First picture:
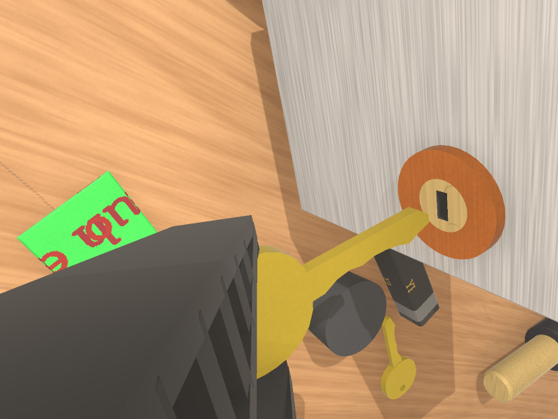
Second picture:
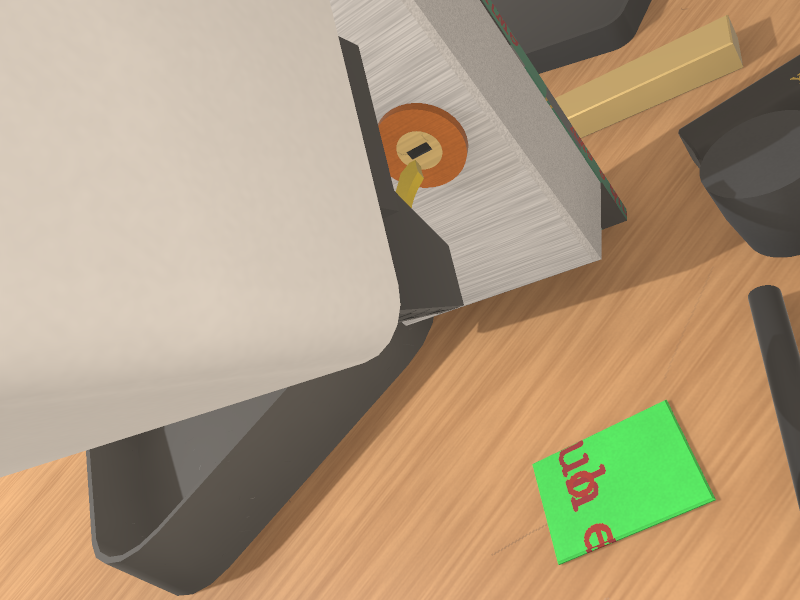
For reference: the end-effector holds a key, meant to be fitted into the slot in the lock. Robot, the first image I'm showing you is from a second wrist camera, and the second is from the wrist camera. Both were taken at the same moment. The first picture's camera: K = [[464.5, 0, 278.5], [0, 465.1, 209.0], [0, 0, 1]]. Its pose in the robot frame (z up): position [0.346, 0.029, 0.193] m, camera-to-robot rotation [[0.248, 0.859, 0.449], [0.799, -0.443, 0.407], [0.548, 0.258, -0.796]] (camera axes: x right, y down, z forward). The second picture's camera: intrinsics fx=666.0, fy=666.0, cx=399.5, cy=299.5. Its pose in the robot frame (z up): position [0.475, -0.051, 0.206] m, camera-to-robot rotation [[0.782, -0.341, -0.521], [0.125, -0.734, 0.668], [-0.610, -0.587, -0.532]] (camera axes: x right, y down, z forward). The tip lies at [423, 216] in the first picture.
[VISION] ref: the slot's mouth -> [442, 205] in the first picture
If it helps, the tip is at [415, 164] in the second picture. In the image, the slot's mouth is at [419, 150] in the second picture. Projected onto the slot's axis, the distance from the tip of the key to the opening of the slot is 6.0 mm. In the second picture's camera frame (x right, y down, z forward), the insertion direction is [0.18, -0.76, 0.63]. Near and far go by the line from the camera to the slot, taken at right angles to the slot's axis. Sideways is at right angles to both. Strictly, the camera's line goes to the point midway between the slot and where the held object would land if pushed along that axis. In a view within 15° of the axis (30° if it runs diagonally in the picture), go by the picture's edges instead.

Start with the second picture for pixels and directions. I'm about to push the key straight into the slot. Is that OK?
Yes. It's lined up and straight, so guide it straight in.
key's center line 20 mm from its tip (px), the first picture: [353, 256]
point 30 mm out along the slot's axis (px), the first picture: [337, 265]
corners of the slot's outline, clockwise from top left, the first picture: [436, 190], [447, 193], [448, 221], [437, 217]
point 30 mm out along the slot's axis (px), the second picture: [399, 227]
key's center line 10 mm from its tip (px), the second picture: [408, 189]
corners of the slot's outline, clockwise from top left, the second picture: [406, 152], [426, 141], [432, 149], [412, 159]
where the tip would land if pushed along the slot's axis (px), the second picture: [419, 150]
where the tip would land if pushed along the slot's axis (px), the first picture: [442, 206]
